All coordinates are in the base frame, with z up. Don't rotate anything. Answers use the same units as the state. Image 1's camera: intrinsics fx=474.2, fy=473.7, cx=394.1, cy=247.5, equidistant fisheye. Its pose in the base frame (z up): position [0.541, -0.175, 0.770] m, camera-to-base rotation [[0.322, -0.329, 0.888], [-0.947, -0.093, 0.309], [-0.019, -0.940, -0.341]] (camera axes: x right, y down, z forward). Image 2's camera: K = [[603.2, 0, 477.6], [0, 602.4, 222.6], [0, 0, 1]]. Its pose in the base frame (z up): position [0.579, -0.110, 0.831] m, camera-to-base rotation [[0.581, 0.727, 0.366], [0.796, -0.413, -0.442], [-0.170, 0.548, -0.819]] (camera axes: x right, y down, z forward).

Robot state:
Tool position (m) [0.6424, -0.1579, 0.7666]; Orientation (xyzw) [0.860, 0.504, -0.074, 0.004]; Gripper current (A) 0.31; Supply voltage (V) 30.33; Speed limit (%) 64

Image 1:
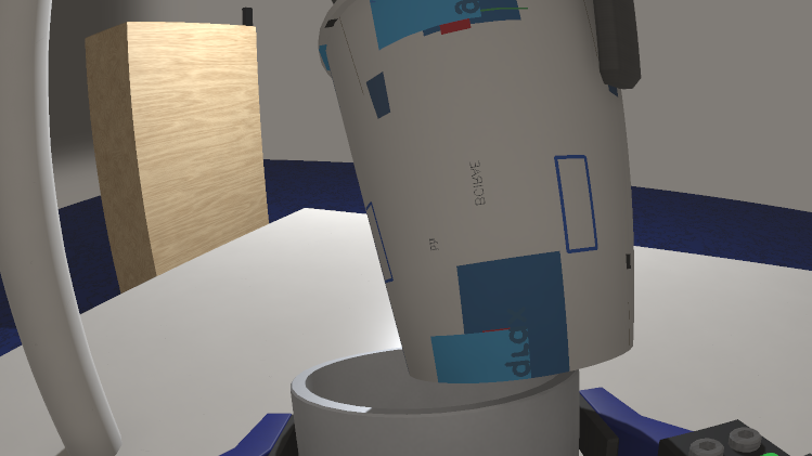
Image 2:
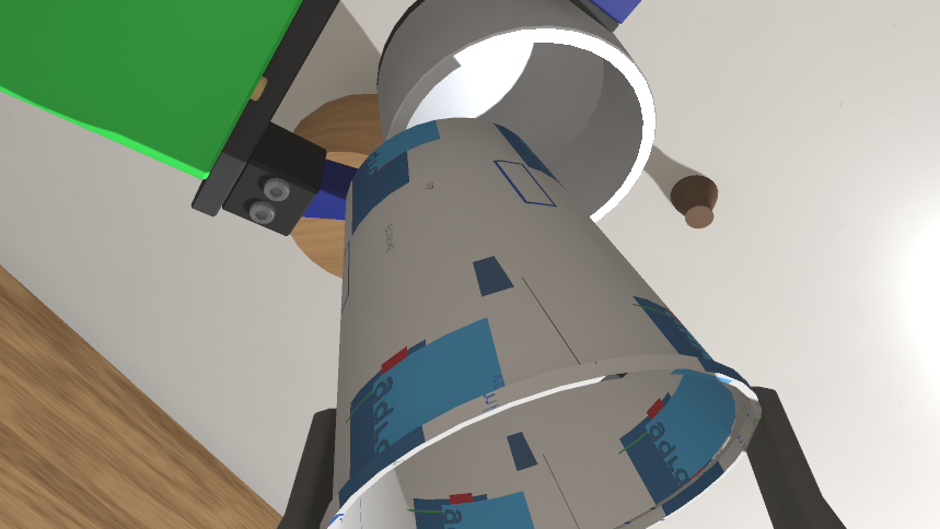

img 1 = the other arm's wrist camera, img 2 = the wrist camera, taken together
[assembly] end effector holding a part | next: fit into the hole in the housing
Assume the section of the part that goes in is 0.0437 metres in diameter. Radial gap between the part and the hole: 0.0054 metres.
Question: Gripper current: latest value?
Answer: 0.31 A
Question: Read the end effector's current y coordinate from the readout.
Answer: -0.1579
